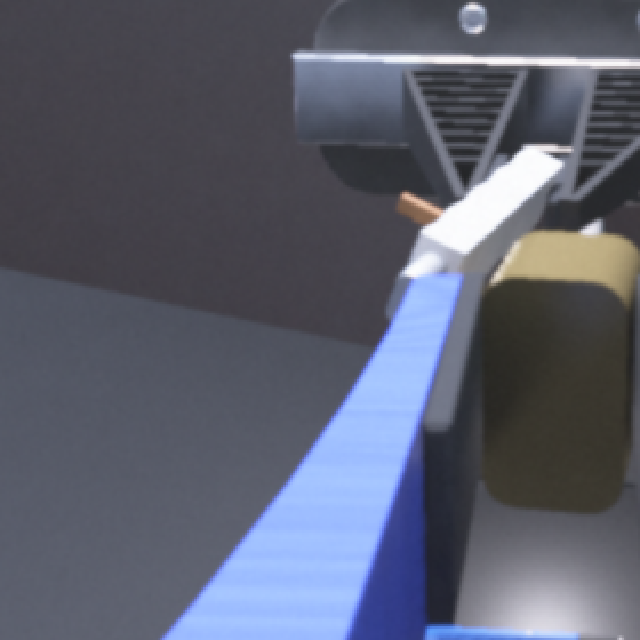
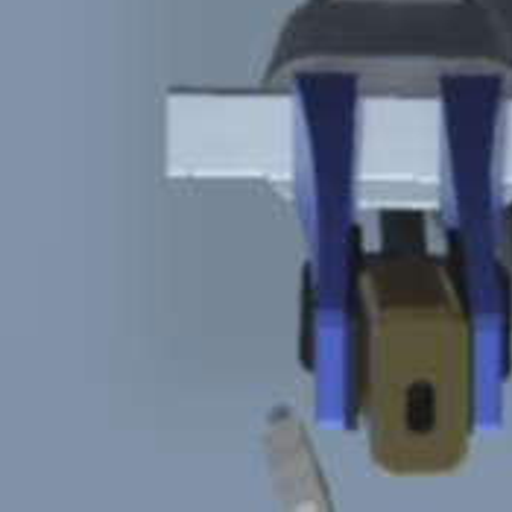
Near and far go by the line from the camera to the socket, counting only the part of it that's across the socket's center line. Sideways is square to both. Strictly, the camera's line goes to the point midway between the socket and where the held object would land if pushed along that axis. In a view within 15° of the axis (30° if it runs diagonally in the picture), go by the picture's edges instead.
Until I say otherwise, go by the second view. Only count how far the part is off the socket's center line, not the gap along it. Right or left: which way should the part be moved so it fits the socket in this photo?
right
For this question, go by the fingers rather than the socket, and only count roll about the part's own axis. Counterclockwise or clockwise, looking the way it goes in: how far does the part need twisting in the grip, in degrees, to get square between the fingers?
clockwise, 22.1 degrees
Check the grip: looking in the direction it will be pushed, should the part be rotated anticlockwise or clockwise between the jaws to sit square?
It should be rotated clockwise between the jaws.
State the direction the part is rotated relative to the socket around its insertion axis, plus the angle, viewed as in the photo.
counterclockwise, 22.2°
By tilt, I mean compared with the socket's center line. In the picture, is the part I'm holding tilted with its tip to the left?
Yes
